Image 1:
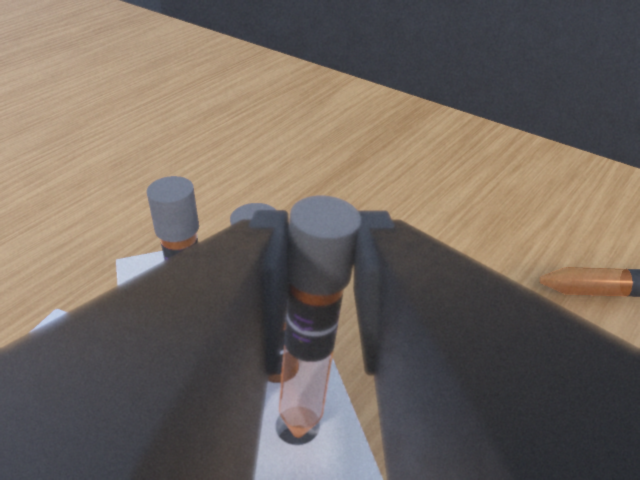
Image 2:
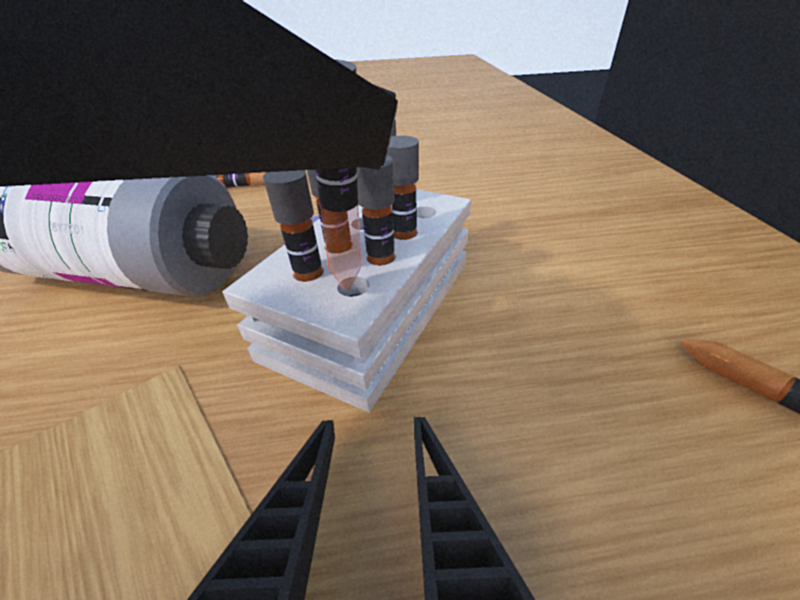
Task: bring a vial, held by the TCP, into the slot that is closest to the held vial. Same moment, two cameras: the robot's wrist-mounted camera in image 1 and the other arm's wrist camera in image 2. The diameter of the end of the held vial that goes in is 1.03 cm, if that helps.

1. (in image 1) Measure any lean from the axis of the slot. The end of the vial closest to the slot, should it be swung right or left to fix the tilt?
It should be swung right.
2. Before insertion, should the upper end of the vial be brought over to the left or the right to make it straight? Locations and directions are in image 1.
left
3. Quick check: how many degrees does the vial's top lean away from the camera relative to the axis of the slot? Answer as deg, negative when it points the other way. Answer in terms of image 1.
0.1
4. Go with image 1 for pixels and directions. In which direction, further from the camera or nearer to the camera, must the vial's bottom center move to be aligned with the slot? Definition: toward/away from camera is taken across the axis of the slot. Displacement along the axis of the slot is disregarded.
Further
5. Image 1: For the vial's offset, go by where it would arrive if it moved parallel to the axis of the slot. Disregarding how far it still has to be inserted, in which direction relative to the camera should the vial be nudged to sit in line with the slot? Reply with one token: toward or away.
away
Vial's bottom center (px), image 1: (298, 432)
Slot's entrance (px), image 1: (297, 425)
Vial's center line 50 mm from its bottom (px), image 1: (317, 276)
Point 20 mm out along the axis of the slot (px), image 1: (295, 372)
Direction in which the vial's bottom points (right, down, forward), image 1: [-0.09, 0.78, 0.62]
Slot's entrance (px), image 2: (353, 286)
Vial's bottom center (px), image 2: (346, 287)
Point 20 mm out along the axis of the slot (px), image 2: (345, 234)
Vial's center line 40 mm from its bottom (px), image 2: (336, 173)
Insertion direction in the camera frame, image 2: [0.03, 0.76, 0.65]
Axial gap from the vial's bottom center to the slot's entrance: 1.3 mm
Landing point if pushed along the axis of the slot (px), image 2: (347, 290)
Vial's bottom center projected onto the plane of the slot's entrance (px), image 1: (298, 435)
